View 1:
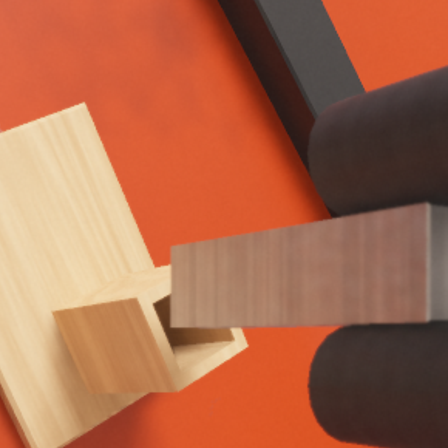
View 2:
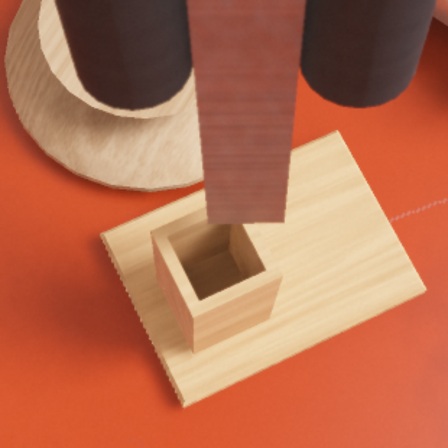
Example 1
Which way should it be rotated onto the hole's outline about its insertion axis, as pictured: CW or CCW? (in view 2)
CCW

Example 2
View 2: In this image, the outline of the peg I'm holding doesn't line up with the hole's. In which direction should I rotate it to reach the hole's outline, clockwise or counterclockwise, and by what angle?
Counterclockwise, 25.9°.

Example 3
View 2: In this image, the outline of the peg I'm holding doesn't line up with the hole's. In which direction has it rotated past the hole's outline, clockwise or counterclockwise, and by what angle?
Clockwise, 25.9°.

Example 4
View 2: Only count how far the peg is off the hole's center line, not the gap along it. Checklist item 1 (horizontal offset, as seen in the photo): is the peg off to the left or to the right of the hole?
Right

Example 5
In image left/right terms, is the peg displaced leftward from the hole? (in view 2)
No

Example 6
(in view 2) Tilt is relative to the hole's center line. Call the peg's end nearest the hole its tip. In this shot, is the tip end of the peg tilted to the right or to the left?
It's tilted to the right.

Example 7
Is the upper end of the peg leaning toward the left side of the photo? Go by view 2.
Yes

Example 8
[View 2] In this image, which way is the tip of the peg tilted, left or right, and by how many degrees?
Right, 3.8 degrees

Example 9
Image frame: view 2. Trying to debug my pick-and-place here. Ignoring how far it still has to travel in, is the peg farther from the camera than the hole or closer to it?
Farther

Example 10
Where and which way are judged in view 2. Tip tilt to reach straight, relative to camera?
5.0° away from the camera.

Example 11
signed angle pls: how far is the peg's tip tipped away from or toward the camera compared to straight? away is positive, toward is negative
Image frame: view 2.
-5.0°

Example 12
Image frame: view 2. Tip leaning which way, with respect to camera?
Toward the camera.
